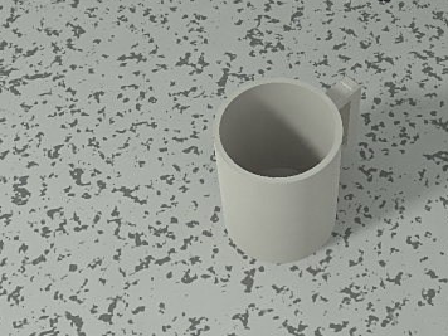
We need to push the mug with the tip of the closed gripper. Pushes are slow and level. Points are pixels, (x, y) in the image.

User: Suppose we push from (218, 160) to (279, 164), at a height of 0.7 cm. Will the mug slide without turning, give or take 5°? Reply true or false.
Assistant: false

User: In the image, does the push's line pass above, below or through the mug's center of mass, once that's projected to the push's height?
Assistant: Above it

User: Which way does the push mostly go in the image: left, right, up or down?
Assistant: right
